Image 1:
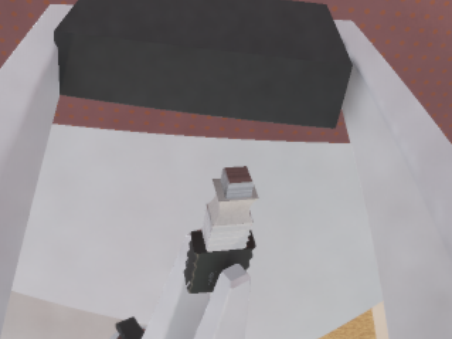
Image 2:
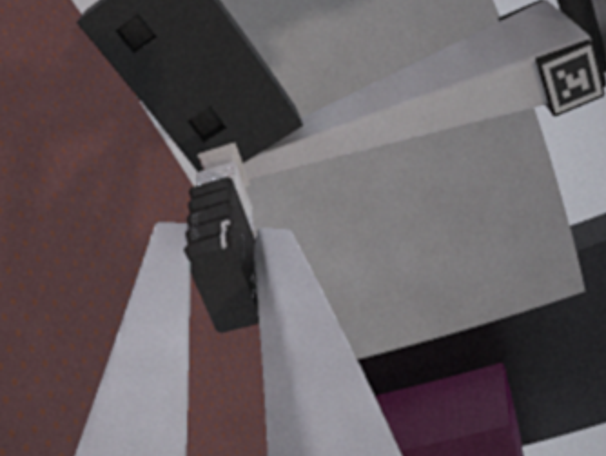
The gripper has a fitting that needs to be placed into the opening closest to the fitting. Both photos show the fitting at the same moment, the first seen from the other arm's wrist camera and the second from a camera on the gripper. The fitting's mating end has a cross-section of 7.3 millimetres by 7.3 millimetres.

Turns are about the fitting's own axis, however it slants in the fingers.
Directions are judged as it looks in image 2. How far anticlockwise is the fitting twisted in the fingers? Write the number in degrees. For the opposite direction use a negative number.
24

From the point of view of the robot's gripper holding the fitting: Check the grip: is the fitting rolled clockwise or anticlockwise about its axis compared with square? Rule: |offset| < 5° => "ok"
Anticlockwise

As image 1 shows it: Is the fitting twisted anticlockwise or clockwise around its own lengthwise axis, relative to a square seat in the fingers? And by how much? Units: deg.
24° clockwise

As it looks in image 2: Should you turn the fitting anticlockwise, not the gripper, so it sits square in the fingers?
No

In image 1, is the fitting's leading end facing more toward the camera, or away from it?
Toward
